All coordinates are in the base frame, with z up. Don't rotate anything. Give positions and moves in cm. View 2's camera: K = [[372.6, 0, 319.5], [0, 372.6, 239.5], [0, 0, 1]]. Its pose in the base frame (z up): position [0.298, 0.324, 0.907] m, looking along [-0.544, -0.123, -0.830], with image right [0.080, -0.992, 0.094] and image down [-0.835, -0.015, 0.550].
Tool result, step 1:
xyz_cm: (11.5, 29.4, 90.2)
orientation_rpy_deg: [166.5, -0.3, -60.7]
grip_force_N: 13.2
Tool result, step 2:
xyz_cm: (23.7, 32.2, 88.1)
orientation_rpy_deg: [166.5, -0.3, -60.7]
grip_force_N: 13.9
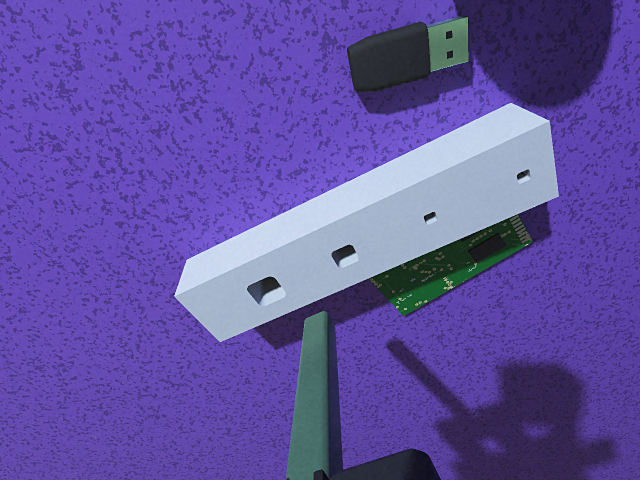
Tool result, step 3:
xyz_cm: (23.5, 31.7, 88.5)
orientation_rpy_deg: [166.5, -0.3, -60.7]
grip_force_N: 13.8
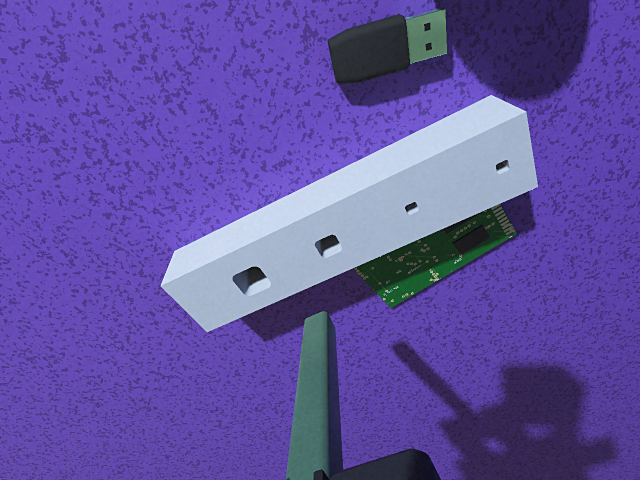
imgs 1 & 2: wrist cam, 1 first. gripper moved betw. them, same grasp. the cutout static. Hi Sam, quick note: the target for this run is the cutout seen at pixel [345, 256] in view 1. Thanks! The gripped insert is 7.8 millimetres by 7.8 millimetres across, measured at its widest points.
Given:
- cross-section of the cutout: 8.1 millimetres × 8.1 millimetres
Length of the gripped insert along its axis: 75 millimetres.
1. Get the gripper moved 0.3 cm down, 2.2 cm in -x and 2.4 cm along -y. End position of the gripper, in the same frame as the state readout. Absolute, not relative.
(21.3, 29.3, 88.2)
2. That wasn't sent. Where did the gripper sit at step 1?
(11.5, 29.4, 90.2)
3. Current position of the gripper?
(23.5, 31.7, 88.5)
